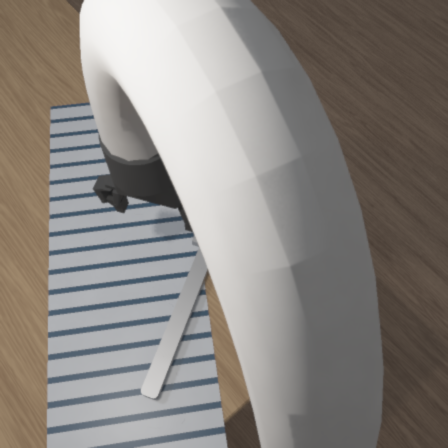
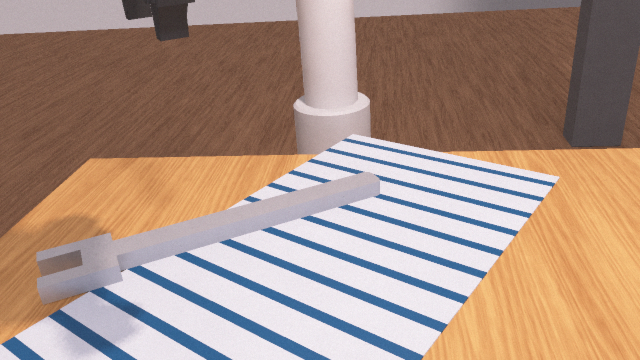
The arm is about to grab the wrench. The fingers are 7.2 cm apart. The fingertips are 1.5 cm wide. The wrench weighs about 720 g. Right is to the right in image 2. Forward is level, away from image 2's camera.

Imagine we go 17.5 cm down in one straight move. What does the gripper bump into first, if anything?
The wrench
